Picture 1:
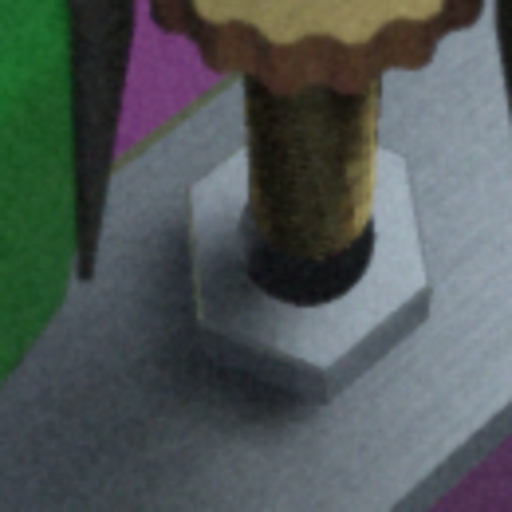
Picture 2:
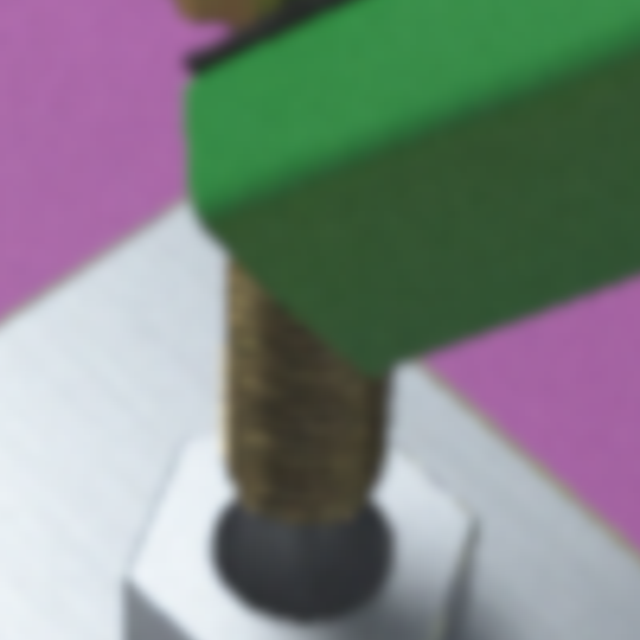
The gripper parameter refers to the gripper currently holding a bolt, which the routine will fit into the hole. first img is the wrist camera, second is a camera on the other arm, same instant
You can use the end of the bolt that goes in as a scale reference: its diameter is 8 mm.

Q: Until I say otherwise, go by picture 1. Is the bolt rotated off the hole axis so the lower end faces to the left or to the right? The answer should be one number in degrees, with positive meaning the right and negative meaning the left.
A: 0
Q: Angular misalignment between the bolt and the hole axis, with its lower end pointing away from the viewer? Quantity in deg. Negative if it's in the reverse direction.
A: 0
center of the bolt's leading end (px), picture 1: x=311, y=197
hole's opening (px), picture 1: x=306, y=235
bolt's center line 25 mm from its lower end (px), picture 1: x=313, y=26
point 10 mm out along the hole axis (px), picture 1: x=306, y=178
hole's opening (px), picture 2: x=303, y=546
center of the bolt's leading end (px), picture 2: x=304, y=460
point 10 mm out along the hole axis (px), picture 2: x=309, y=422
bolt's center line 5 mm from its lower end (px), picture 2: x=307, y=396
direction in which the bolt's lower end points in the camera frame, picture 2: [-0.10, 0.66, 0.74]
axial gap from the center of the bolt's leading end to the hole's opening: 7 mm
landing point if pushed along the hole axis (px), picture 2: x=300, y=541
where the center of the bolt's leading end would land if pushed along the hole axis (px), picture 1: x=310, y=233
